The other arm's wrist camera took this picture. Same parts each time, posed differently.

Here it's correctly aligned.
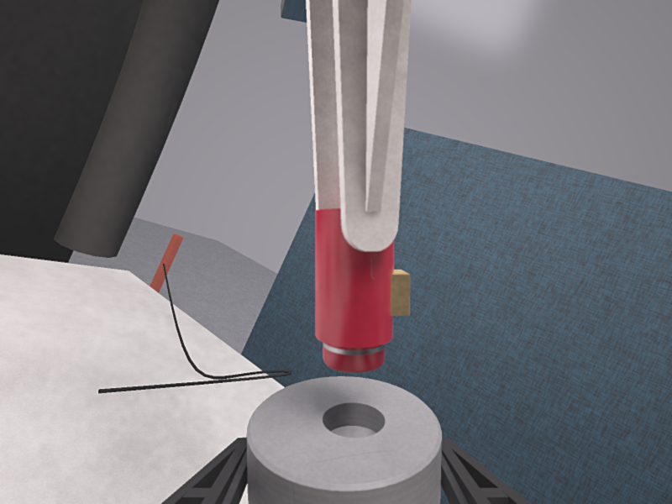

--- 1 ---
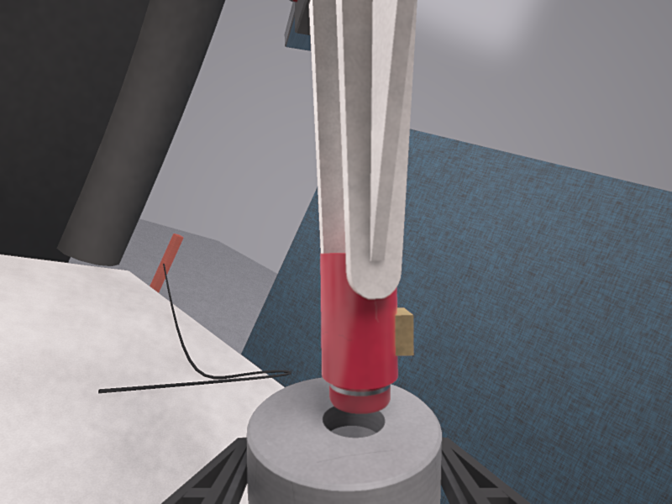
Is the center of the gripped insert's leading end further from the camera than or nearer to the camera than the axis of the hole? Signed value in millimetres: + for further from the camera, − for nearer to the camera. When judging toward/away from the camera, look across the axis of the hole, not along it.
0.7

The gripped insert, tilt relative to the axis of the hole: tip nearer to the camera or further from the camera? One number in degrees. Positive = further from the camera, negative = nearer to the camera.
-3
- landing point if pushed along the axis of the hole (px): [359, 417]
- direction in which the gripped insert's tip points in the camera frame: [0.01, 1.00, 0.01]

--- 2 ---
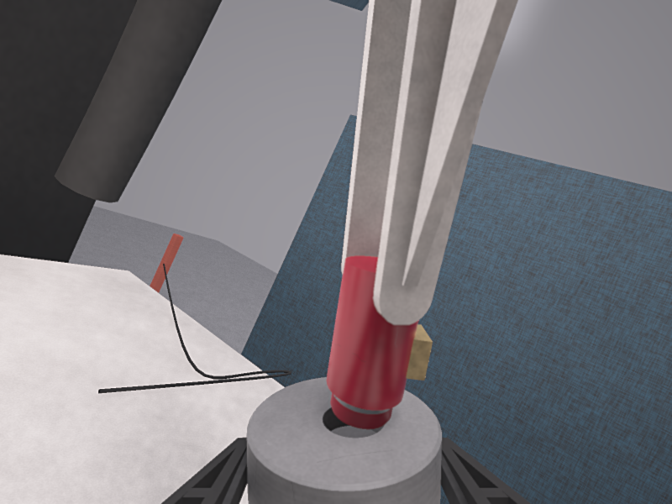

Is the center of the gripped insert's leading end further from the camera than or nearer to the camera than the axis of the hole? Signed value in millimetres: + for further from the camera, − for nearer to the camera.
-0.2

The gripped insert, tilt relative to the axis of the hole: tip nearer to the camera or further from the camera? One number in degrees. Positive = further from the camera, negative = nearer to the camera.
6
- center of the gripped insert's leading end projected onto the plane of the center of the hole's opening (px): [360, 419]
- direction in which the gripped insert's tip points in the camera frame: [-0.14, 0.97, 0.18]

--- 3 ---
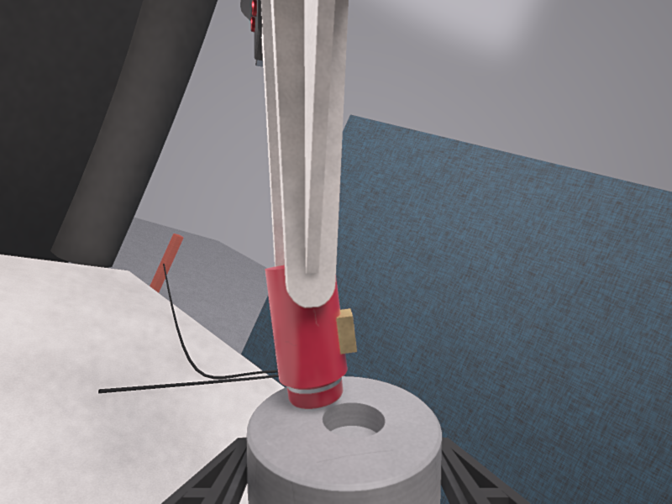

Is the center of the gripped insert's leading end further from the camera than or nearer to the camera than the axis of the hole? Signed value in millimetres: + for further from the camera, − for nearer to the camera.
9.5

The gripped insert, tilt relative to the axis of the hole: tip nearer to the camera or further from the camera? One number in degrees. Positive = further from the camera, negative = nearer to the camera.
-2
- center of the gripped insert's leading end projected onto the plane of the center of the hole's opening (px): [316, 399]
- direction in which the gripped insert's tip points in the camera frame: [0.12, 0.99, 0.03]

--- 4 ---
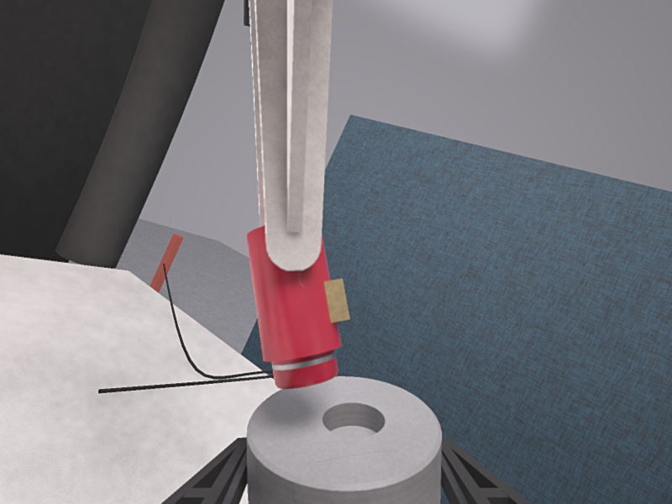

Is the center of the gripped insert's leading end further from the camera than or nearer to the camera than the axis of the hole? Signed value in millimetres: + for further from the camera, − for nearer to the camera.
-2.8

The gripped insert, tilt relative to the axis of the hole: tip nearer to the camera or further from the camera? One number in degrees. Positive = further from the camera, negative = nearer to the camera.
-13
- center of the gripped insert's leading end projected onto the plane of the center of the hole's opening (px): [307, 425]
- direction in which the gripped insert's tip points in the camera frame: [0.18, 0.97, -0.16]

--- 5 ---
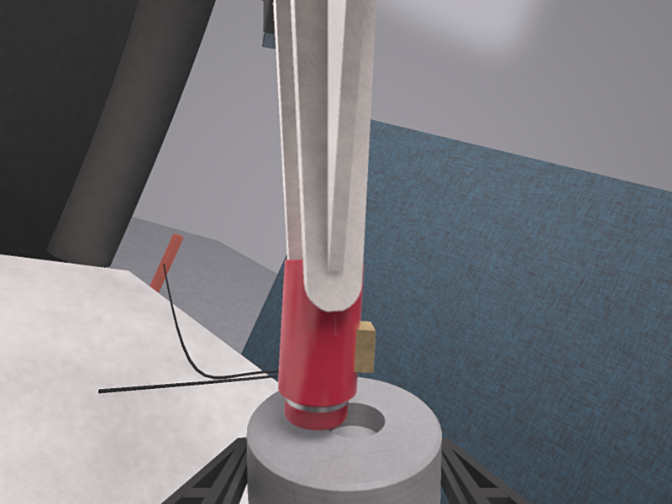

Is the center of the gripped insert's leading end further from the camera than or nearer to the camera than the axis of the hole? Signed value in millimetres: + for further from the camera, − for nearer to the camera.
-2.8

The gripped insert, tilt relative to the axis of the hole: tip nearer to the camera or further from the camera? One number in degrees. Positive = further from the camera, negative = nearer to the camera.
-3
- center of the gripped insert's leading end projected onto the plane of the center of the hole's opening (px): [316, 425]
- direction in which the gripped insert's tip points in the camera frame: [-0.06, 1.00, 0.01]

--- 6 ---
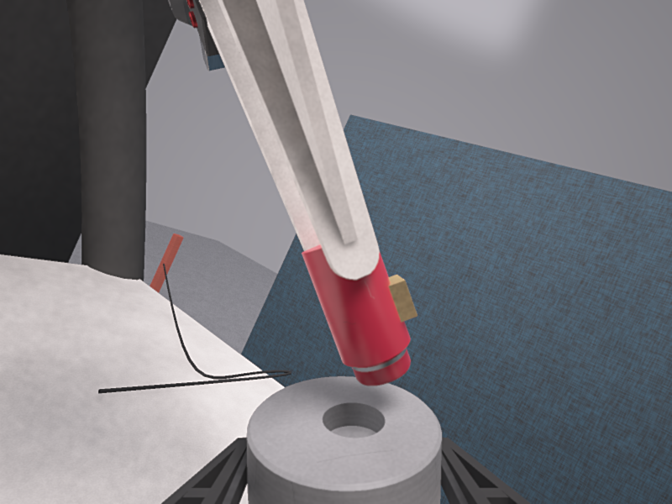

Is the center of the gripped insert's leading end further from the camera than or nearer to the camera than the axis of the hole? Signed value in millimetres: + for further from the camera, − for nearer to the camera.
6.7

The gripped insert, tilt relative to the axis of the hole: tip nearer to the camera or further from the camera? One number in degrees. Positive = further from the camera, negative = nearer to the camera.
4
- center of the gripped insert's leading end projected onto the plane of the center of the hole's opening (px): [383, 406]
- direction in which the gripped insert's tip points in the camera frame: [0.34, 0.94, 0.09]

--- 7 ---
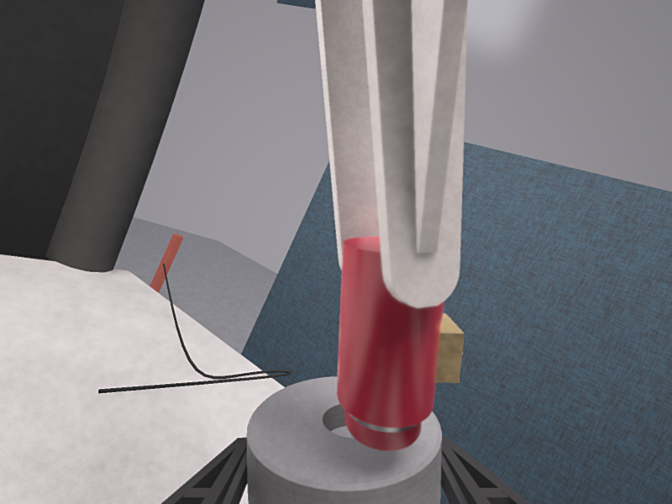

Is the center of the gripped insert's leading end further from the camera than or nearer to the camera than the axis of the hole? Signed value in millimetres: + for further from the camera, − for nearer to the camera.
-14.7

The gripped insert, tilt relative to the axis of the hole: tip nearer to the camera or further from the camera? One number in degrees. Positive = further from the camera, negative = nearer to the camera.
7
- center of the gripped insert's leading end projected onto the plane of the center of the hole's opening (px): [381, 461]
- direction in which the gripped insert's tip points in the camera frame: [-0.04, 0.98, 0.19]
